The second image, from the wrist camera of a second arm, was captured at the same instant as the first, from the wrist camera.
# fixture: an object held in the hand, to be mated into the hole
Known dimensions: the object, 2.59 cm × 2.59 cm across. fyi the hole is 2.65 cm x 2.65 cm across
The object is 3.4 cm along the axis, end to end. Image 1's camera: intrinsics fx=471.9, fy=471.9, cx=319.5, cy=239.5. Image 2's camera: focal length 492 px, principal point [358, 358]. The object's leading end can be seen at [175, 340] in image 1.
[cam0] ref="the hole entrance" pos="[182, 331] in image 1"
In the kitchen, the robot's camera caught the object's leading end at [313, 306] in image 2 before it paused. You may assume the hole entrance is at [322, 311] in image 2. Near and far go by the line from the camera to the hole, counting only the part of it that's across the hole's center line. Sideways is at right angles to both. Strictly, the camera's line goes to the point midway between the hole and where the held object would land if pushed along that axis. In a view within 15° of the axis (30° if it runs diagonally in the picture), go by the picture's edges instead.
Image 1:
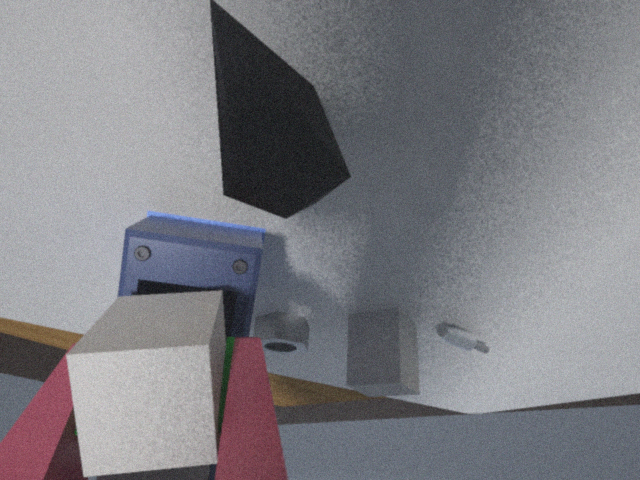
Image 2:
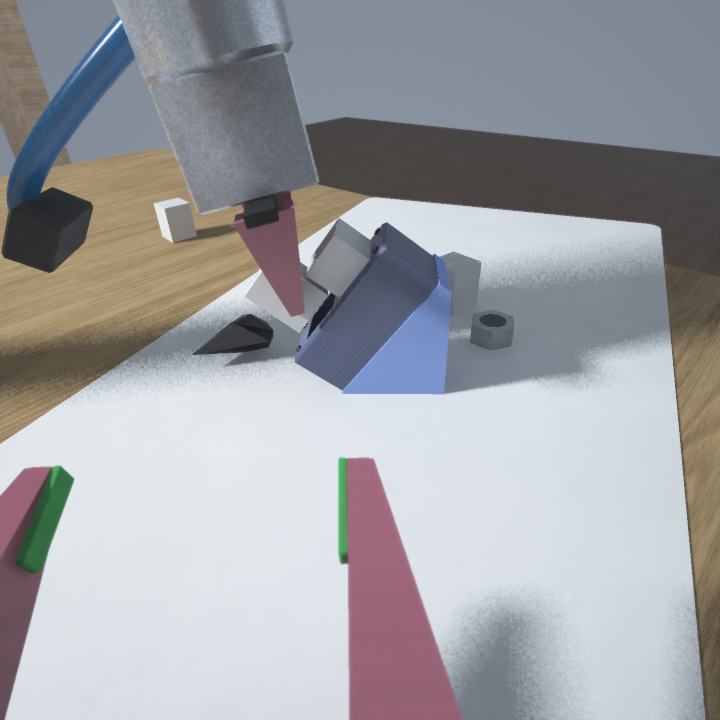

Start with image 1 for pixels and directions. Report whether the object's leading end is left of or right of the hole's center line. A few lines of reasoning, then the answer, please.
Leading end at [175, 340], hole at [182, 331]
Gap along the axis ≈ 5.7 mm
Pushed straight in, it lands at [179, 332]
Its miss has a component of 2.8 px left
Scale that way ≈ 3.7 px/mm
Offset = 2.8 / 3.7 = 0.8 mm
Answer: left
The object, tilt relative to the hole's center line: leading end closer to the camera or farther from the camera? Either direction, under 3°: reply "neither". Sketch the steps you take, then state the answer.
Leading end at [175, 340]
30 mm back along its center line: [150, 400]
If it were straight, that would be at [151, 395]
The difference has a component of 5.5 px farther from the camera
At about 4.72 px/mm, that's 5.5 / 4.72 = 1.2 mm
Its back end leans asin(1.2 / 30) = 2° that way, so its leading end points closer to the camera
Answer: neither
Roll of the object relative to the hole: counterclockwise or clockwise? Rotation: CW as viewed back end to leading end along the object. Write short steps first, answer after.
Across its leading end, its midline runs from [124, 343] to [225, 336]
Matched to the hole, that would run from [124, 334] to [225, 345]
So it's rolled about 12° counterclockwise
Answer: counterclockwise
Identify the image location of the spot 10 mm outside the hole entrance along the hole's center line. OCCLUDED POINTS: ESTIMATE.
[176, 345]
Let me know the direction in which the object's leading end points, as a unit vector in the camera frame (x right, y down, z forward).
[-0.13, -0.20, 0.97]
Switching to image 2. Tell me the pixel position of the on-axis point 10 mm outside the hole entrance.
[307, 301]
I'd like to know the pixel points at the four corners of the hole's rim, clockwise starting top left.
[338, 283], [333, 306], [306, 340], [312, 316]
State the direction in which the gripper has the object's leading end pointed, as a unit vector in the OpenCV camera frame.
[0.79, 0.53, 0.31]
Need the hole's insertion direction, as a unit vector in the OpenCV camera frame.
[0.81, 0.51, 0.29]
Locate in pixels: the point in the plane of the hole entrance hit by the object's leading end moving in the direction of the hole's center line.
[322, 312]
